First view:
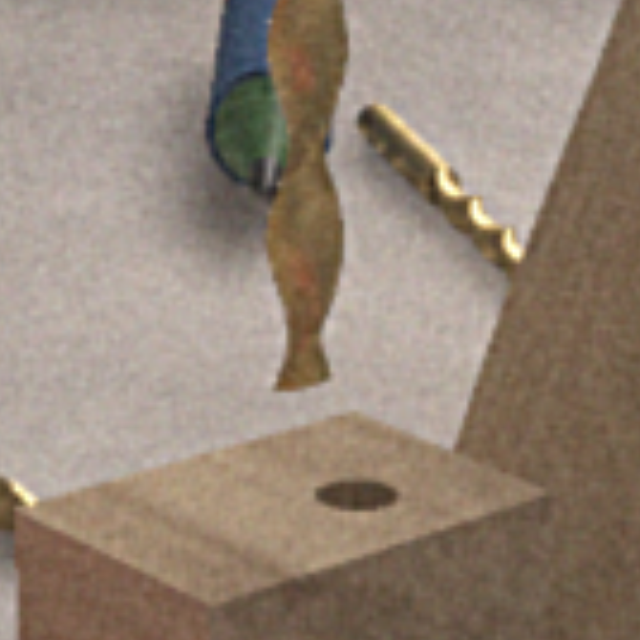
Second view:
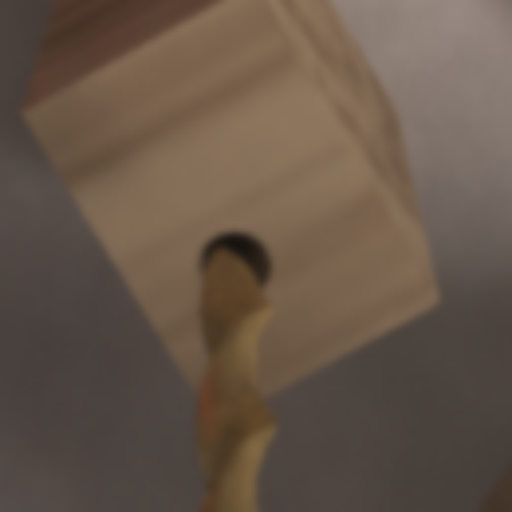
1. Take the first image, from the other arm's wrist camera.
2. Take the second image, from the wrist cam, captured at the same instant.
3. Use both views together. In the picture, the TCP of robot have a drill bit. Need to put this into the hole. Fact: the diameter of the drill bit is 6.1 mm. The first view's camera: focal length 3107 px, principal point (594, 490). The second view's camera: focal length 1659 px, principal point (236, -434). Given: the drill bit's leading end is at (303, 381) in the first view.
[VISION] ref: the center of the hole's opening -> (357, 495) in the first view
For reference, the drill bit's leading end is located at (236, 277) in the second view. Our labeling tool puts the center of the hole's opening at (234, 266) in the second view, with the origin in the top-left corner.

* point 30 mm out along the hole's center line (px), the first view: (365, 129)
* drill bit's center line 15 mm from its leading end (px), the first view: (305, 196)
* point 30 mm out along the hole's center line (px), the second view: (234, 481)
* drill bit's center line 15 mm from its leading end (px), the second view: (236, 382)
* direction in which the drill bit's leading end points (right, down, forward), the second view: [0.00, -0.11, 0.99]
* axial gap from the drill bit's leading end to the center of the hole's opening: 9.8 mm
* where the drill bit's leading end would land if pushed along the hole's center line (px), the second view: (236, 220)
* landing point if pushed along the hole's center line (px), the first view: (301, 497)

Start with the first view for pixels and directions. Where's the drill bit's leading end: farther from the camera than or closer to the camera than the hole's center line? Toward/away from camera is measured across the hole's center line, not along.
closer

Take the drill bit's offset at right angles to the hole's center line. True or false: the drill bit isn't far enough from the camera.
True

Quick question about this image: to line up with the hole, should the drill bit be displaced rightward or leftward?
It should be displaced rightward.

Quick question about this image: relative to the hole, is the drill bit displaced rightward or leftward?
It's displaced leftward.
